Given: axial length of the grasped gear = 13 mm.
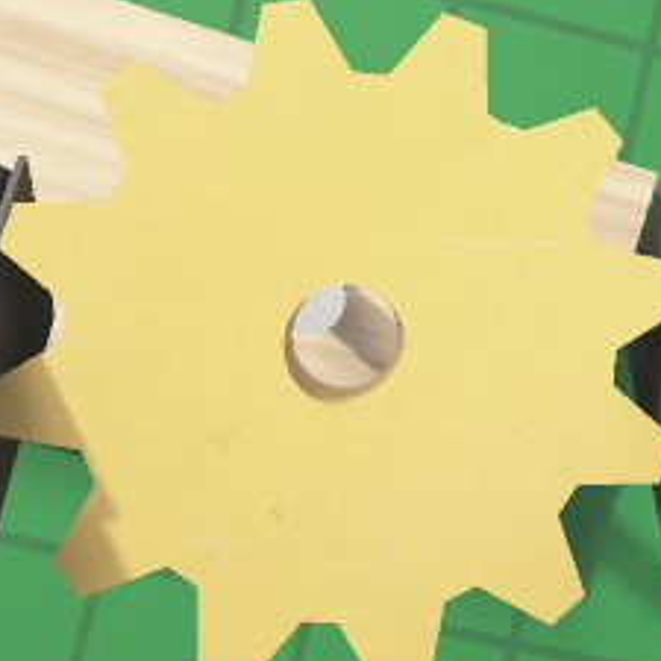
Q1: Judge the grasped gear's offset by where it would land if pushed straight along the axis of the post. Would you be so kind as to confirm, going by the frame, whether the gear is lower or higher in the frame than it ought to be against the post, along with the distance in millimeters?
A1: Lower, 2.0 mm
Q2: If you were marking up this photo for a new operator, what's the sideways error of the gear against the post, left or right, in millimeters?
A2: Right, 3.5 mm
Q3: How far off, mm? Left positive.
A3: -3.5 mm
